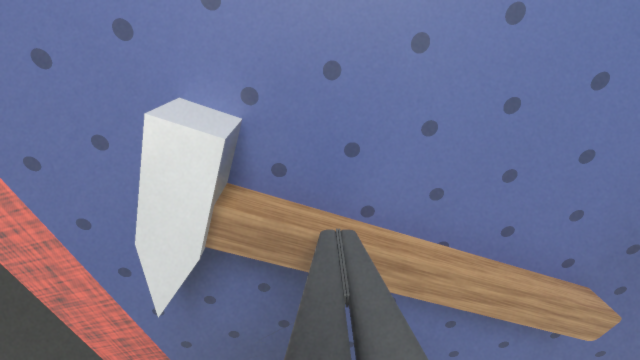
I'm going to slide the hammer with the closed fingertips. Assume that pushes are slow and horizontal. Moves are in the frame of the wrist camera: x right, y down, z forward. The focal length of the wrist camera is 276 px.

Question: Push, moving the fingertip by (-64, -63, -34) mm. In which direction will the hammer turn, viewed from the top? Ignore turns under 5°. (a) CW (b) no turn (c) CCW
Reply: c

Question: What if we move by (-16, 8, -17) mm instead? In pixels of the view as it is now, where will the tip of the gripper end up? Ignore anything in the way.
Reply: (294, 267)

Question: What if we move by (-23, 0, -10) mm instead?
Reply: (277, 239)

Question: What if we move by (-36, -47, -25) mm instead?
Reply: (227, 96)

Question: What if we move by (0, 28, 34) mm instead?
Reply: (333, 274)

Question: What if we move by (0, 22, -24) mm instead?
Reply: (342, 320)

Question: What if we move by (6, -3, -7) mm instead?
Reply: (355, 229)
